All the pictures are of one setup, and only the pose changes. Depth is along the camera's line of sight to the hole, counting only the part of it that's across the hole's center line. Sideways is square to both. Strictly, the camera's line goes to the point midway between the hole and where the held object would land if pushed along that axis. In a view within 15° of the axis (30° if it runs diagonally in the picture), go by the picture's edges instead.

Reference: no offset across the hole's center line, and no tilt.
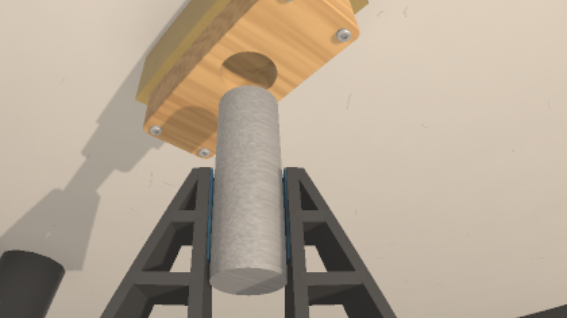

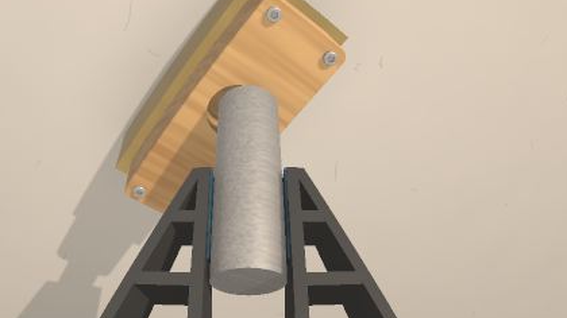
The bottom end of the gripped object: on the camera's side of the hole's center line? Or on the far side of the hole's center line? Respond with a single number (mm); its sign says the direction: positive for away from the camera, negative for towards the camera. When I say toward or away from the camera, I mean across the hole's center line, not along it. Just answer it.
-3.1
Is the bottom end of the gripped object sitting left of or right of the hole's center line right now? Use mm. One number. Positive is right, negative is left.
+4.4
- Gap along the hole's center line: 3.8 mm

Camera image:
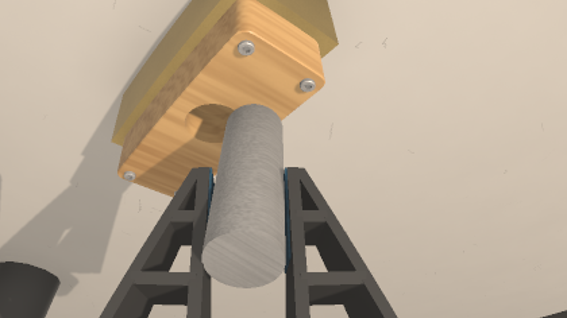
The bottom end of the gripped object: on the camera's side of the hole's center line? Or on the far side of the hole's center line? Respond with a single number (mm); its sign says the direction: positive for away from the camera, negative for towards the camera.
-1.9
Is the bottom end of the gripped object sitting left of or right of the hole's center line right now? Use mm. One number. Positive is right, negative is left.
+14.8
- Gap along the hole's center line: 3.4 mm

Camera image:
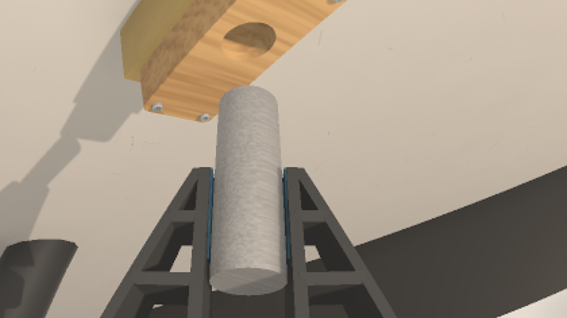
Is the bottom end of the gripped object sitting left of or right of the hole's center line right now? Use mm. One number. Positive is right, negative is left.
-7.0
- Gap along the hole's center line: 28.7 mm

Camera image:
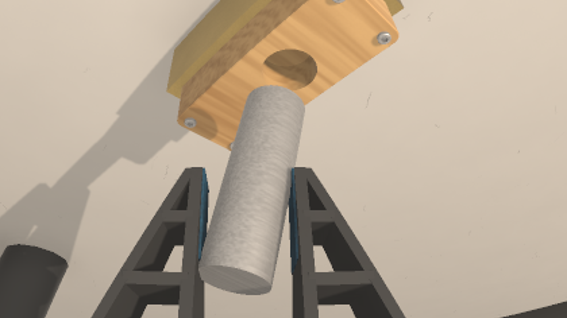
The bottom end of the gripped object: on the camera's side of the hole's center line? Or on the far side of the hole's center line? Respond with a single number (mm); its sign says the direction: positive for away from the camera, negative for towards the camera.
-3.4
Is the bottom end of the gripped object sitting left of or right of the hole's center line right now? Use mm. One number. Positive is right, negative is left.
-6.0
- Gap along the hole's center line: 22.3 mm

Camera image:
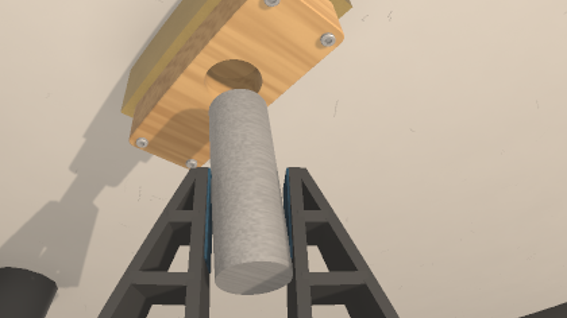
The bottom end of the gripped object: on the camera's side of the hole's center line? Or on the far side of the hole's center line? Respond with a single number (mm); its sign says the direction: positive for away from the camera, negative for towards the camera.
+1.3
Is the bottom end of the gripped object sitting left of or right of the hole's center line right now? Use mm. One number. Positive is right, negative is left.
+1.5
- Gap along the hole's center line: 14.4 mm

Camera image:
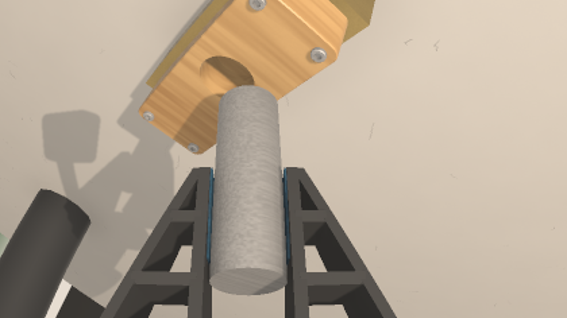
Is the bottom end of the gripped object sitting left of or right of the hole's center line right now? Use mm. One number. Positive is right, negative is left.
+11.5
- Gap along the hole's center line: 10.7 mm

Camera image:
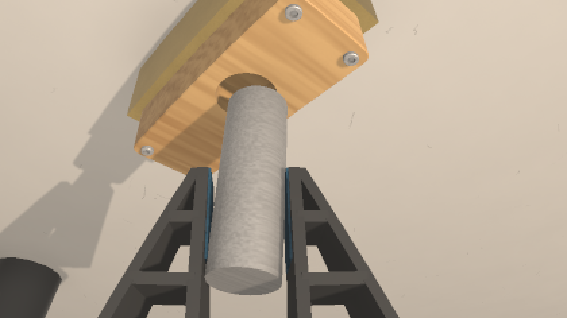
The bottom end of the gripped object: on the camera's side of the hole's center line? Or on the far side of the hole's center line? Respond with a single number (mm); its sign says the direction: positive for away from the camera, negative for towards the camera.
+2.3
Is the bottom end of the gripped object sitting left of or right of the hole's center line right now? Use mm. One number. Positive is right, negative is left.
+4.0
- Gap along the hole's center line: 3.0 mm
